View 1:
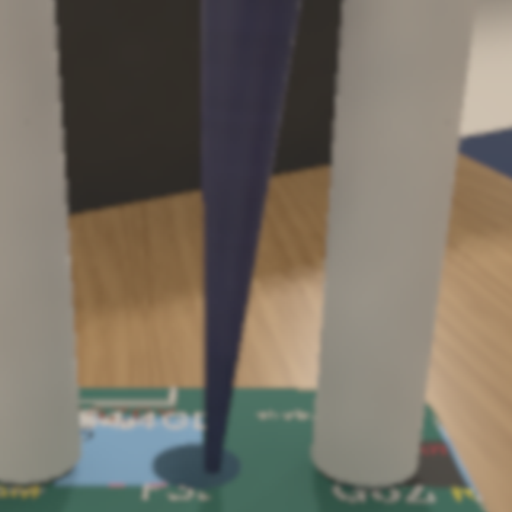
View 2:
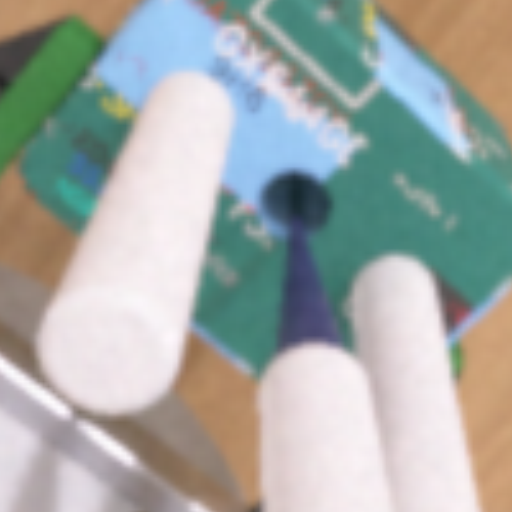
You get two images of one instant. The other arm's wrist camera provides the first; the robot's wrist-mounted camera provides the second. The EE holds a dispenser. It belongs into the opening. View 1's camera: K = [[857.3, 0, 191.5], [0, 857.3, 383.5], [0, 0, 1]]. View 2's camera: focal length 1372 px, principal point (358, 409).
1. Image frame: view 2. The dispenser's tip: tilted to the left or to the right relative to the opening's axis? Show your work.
Tip at (295, 224)
50 mm back along its center line: (315, 404)
If it were straight, that would be at (286, 390)
The difference has a component of 29.5 px to the right
At about 10.2 px/mm, that's 29.5 / 10.2 = 2.9 mm
Its back end leans asin(2.9 / 50) = 3° that way, so its tip points to the left
So: left

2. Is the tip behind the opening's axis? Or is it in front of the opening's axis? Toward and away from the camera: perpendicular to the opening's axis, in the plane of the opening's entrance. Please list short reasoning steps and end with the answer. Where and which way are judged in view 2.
View 2: tip at (295, 224), opening at (294, 205)
View 1: tip at (212, 470), opening at (196, 465)
Let g be the gap along the axis, d the offset away from view 2's camera, and s the offset to the right in view 2
s ≈ 0.2 mm
In view 2 it looks 2.3 mm out along the axis: 0.31 g + 0.95 d = 2.3
In view 1 it looks -0.5 mm out along the axis: 0.86 g - 0.4 d + 0.32 s = -0.5
Solving: g = 0.4 mm, d = 2.3 mm
So: behind

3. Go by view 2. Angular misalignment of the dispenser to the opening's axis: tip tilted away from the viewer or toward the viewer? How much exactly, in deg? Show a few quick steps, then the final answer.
If it were straight, the dispenser would be seen about 19° from end-on
It's seen about 21° from end-on
Its back end leans 21 - 19 = 2° away from the viewer, so its tip points toward the viewer
So: toward, 2°
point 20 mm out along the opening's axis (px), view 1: (197, 287)
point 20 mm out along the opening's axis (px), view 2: (291, 259)
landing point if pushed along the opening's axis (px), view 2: (295, 223)
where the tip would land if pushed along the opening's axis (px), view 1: (212, 473)
